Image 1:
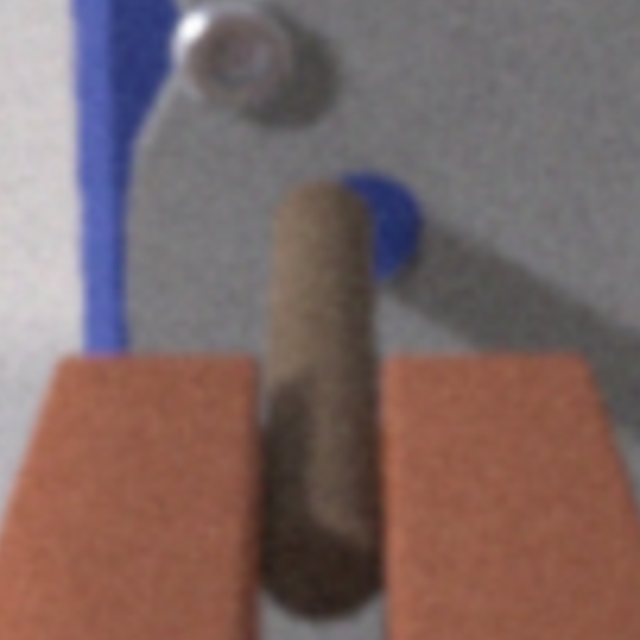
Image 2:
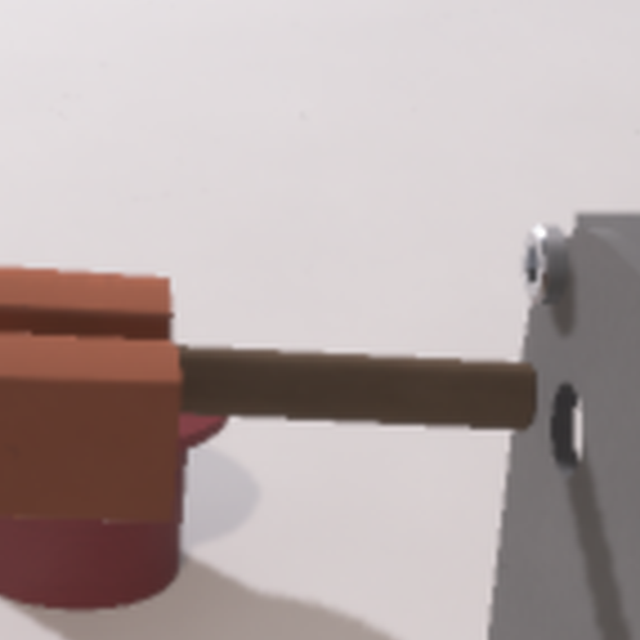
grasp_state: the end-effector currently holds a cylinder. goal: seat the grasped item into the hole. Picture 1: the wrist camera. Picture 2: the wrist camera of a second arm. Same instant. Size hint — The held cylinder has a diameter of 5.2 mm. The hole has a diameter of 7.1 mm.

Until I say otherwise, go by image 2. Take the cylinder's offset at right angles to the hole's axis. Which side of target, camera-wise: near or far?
Far.
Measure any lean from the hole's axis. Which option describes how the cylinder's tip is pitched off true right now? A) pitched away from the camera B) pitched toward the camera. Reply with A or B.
B
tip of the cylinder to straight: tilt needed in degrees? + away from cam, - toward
+7.0°
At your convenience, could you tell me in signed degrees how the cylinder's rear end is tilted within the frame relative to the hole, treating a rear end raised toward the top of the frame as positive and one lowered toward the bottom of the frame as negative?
+2.9°
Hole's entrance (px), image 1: (362, 236)
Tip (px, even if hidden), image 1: (323, 223)
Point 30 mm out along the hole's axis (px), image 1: (461, 480)
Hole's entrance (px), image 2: (566, 429)
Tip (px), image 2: (531, 397)
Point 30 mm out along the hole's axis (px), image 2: (169, 431)
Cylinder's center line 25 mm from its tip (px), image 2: (199, 380)
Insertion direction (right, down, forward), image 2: [0.99, 0.00, 0.14]
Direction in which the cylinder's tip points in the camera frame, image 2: [1.00, 0.05, 0.02]
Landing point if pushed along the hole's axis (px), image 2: (559, 396)
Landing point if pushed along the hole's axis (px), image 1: (317, 208)
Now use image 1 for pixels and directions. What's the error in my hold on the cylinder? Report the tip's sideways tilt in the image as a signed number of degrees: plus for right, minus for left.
7.1°
